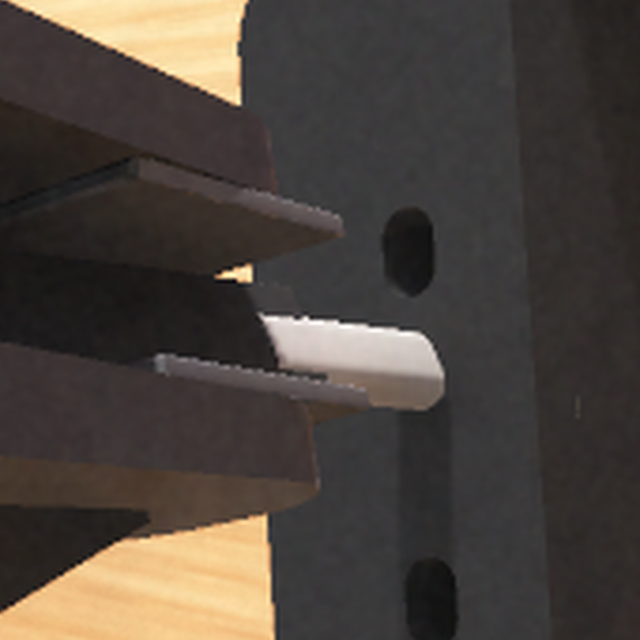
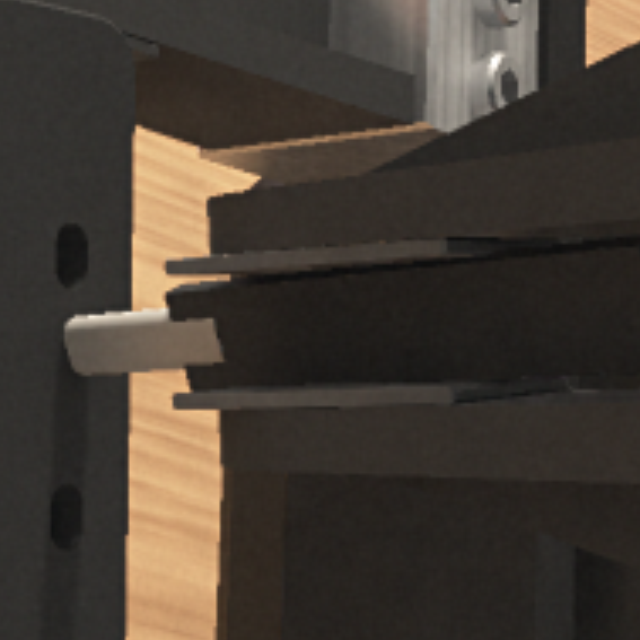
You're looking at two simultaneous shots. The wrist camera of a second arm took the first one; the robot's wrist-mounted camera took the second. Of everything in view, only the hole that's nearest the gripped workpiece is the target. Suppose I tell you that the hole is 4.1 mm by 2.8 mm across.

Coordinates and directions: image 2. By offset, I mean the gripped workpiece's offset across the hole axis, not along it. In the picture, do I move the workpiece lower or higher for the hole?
Move it higher in the picture.
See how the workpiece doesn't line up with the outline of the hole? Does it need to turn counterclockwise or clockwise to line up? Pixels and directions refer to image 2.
clockwise
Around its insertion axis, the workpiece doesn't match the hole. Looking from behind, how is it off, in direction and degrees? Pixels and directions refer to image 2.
Counter-clockwise by 22.7°
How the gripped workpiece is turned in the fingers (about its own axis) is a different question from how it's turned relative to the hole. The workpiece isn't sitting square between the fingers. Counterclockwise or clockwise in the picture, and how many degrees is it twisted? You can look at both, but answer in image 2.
Counterclockwise, 16.9°
